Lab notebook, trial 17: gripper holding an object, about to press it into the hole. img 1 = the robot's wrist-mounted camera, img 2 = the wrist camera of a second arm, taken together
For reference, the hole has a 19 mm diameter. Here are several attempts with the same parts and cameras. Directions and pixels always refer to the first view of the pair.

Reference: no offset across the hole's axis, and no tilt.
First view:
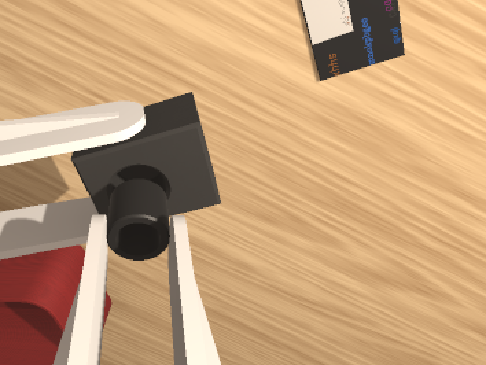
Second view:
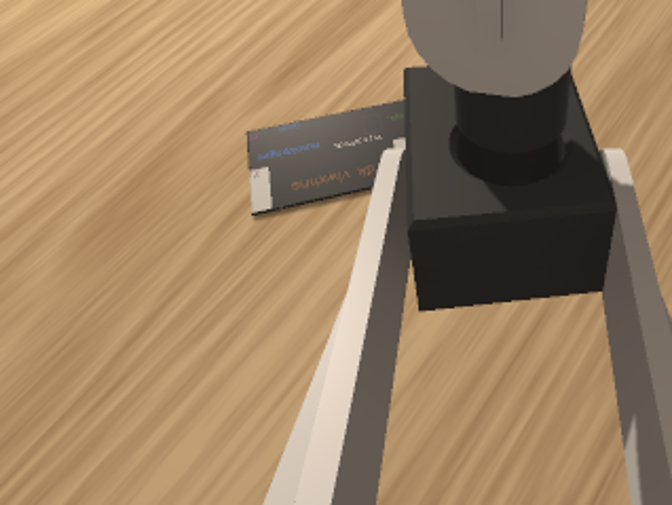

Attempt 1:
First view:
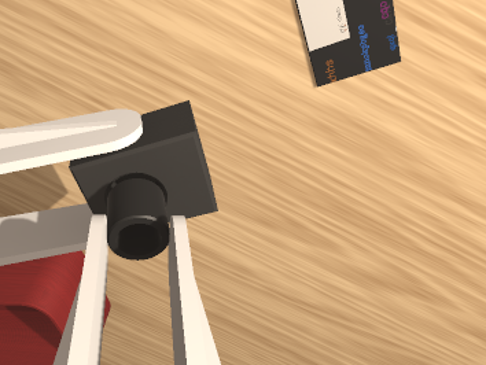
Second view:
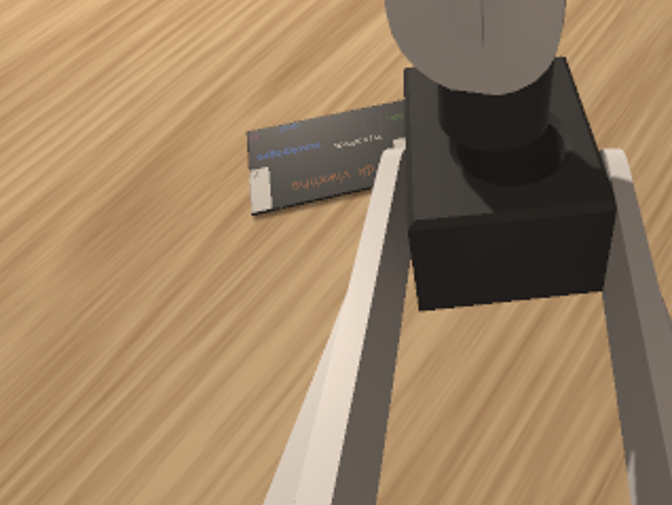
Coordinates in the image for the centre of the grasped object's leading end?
[135, 201]

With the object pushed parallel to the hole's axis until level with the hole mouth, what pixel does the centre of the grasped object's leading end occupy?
[135, 191]
